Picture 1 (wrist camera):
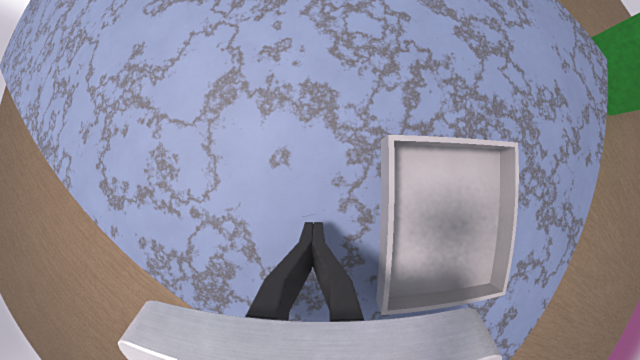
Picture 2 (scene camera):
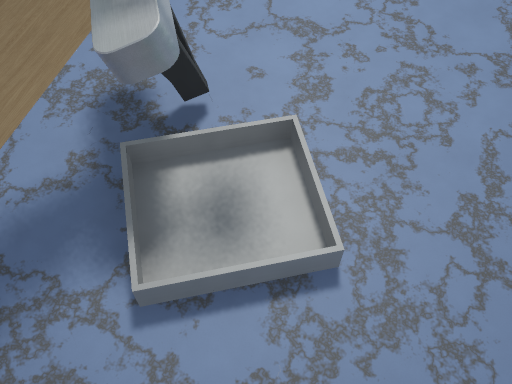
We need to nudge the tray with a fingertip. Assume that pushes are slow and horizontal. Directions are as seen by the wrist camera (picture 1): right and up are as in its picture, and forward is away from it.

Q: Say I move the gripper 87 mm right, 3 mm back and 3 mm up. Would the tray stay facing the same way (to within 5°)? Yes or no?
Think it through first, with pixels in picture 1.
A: The push goes from (314, 235) to (426, 228).
In picture 1, it goes mostly right.
The center of mass is at (451, 223). Projected to the push's height, it's at (455, 225).
The push's line passes through the center of mass.
Pushing right, through the center of mass, slides it with almost no turn.
Answer: Yes
